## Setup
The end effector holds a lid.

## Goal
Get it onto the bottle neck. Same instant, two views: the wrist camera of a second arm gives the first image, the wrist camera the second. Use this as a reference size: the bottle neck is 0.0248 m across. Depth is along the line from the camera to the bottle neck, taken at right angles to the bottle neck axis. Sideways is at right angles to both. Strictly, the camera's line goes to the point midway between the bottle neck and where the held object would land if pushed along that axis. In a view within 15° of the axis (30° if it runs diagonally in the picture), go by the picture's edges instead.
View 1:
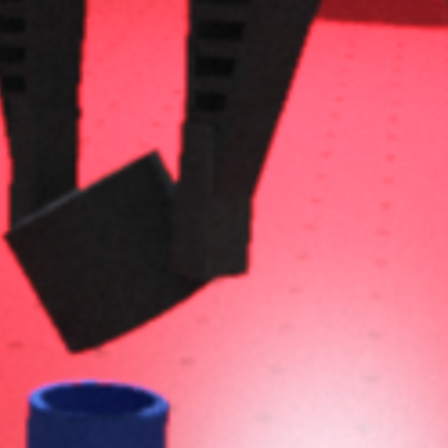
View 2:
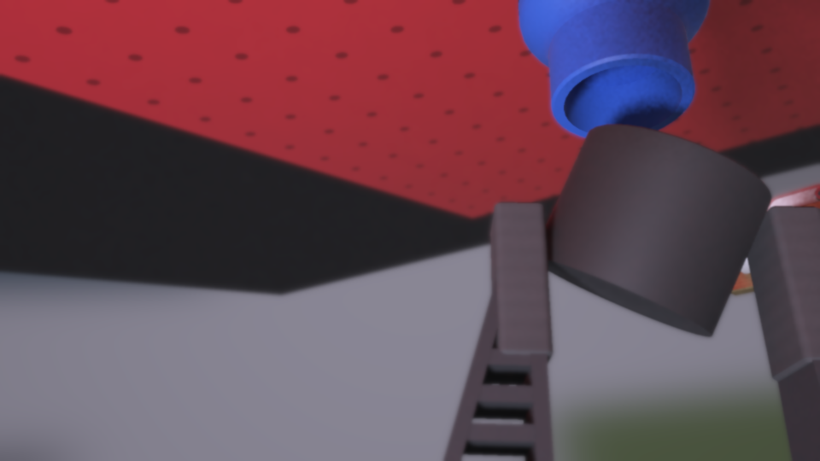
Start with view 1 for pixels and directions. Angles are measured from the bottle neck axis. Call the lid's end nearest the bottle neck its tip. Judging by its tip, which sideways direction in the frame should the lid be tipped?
Left

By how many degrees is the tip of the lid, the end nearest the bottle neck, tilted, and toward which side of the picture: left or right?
32° to the right

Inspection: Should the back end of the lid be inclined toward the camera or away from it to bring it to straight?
The back end should be inclined 3° toward the camera.

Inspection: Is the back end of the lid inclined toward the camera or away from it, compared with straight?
The back end is inclined 3° away from the camera.

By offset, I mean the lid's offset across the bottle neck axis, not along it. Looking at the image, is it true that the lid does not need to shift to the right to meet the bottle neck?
Yes

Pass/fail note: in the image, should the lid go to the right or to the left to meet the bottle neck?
To the left

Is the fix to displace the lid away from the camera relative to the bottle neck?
Yes

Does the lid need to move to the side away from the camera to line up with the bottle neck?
Yes

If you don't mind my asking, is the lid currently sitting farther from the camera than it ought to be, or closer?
closer
